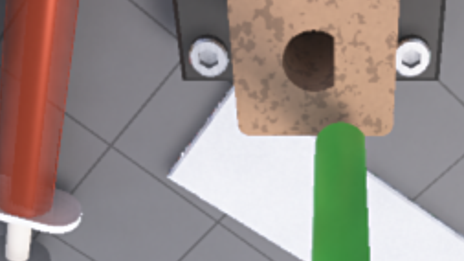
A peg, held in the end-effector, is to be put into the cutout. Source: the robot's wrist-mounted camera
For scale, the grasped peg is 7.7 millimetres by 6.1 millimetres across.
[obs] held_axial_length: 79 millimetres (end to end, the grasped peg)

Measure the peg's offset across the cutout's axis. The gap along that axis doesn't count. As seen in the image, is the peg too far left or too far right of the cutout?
Too far right
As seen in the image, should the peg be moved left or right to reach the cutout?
Left
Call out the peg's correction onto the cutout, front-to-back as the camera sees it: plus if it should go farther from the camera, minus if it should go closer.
-11 mm
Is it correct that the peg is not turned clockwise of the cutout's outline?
No
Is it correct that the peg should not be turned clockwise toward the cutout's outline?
Yes
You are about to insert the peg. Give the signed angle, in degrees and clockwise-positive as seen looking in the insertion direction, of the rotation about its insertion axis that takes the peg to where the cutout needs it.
-26°
